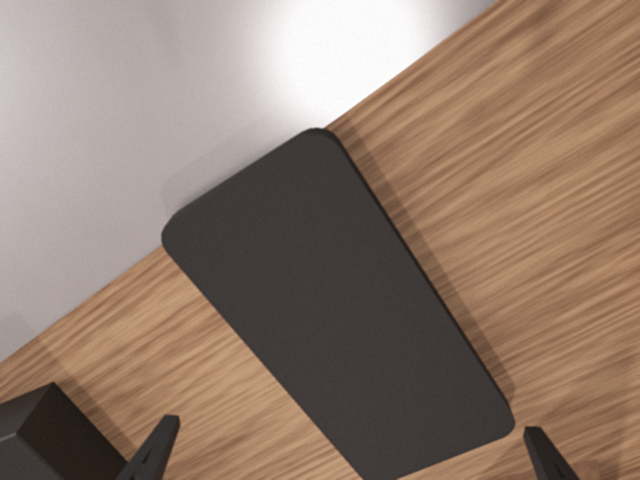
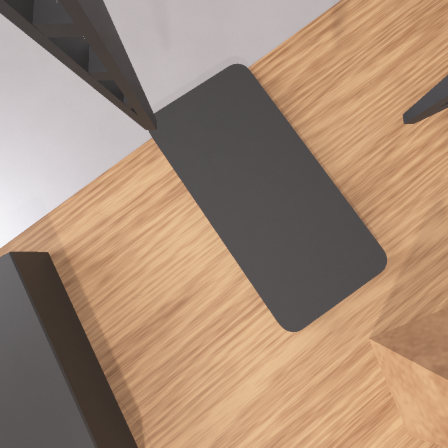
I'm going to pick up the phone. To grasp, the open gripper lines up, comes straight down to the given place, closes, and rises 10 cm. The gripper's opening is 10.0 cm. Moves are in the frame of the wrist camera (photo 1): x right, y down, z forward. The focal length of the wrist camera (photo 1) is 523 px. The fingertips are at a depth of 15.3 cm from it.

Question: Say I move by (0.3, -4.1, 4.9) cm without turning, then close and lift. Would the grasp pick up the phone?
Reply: No.

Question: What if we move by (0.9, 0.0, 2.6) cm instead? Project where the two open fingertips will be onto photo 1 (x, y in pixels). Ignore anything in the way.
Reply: (226, 394) and (521, 403)

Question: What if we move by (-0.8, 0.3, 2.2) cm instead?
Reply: (174, 405) and (473, 414)
